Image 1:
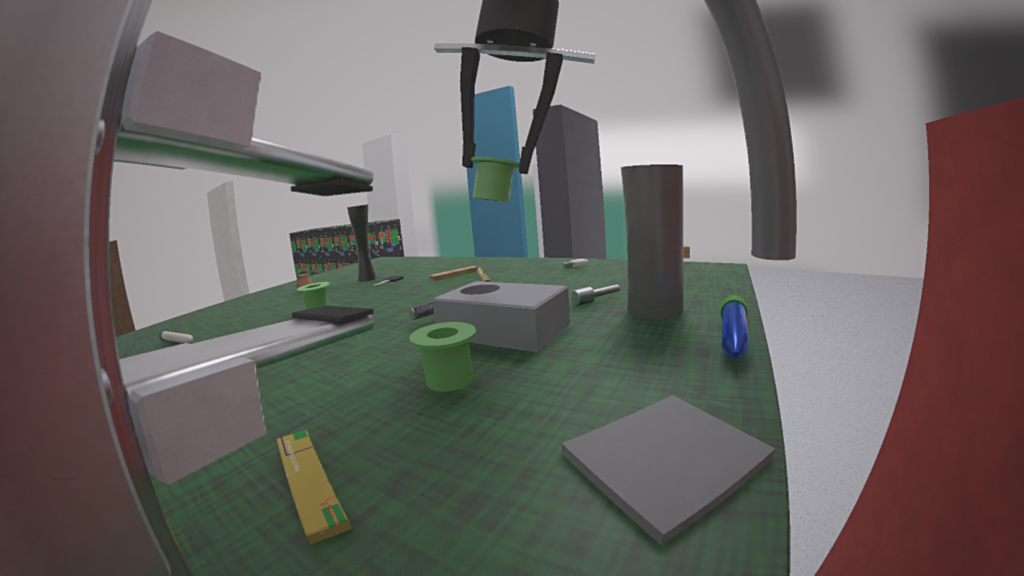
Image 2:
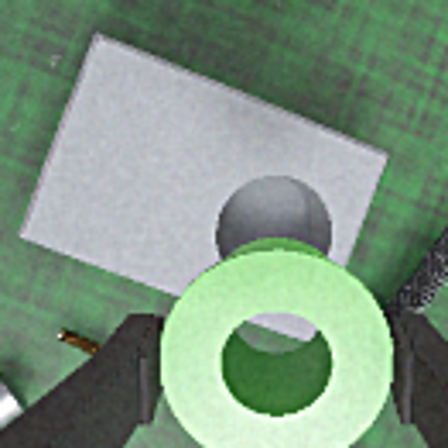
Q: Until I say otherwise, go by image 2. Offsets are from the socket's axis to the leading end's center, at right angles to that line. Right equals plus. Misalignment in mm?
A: -14.4 mm
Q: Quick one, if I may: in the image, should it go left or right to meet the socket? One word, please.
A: right
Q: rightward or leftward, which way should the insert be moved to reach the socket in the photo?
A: rightward
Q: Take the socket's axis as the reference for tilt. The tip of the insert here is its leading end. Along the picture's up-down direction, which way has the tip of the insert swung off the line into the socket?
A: Upward
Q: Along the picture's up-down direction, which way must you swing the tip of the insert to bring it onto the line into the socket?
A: Downward
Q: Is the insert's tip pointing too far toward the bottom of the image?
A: No
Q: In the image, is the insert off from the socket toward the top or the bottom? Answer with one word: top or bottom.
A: bottom
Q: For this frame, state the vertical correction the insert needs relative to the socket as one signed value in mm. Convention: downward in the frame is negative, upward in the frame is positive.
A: +5.2 mm
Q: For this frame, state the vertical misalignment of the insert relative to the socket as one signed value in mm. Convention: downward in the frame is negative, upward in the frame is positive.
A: -5.2 mm
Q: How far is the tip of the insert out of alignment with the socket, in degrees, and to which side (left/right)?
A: 12 degrees, right
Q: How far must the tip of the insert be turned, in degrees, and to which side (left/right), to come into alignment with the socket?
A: 12 degrees, left
